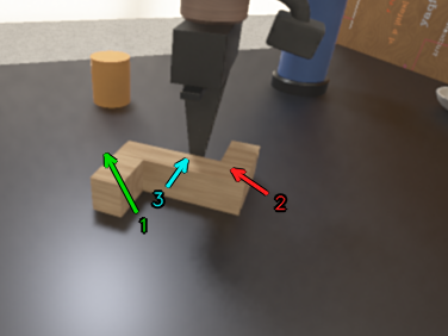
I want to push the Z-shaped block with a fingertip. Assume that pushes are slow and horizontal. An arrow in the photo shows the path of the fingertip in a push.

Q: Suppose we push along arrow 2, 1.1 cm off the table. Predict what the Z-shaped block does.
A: It slides, and turns counterclockwise by about 15° (seen from above).
